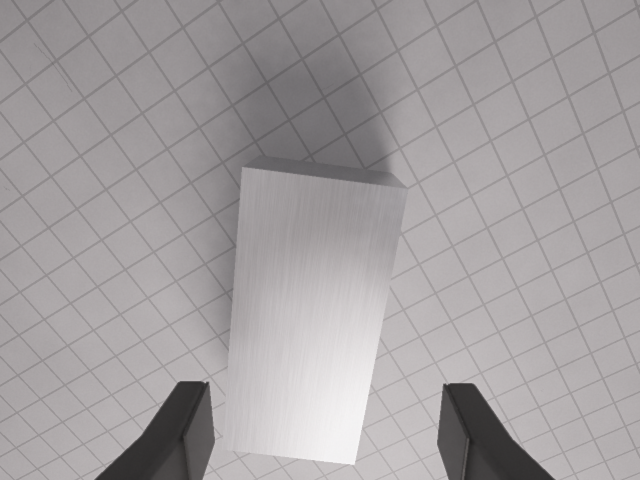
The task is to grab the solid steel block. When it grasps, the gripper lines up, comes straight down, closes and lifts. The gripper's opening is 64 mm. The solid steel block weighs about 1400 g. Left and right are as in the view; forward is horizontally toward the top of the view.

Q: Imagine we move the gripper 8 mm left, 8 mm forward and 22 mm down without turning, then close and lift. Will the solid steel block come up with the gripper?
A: No.

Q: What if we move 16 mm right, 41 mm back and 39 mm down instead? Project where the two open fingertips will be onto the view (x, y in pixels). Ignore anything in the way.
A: (286, 429) and (446, 430)

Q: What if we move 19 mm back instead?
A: (217, 465) and (433, 467)
